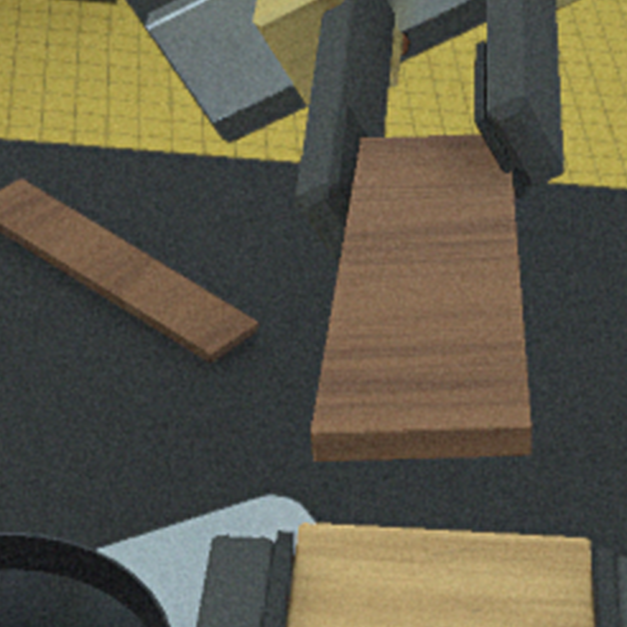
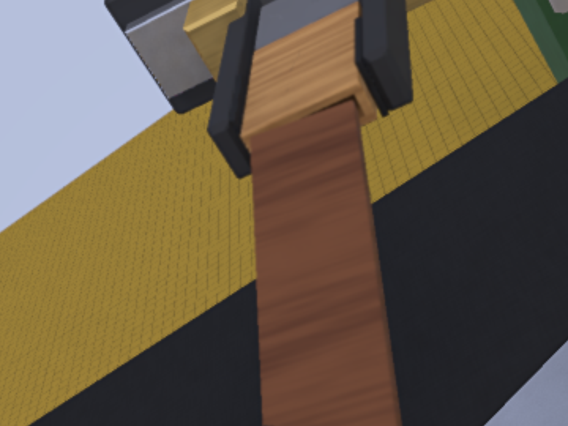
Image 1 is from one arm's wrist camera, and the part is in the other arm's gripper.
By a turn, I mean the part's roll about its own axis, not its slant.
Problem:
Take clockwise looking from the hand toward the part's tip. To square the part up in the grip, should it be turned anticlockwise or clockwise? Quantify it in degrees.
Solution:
24° clockwise
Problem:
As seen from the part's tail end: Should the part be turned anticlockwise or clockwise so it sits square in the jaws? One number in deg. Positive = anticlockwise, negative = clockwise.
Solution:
-24
